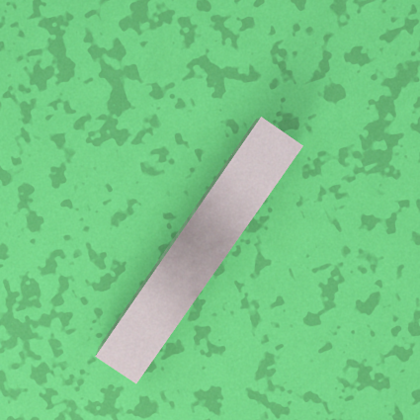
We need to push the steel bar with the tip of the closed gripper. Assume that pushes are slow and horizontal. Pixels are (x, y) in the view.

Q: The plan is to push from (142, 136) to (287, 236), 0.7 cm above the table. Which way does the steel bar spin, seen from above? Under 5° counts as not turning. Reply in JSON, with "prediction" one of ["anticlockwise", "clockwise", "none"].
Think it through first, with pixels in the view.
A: In the view, it goes mostly right.
The center of mass is at (196, 250).
The push's line passes above the center of mass.
Pushing right, above the center of mass, turns it clockwise.
Answer: {"prediction": "clockwise"}
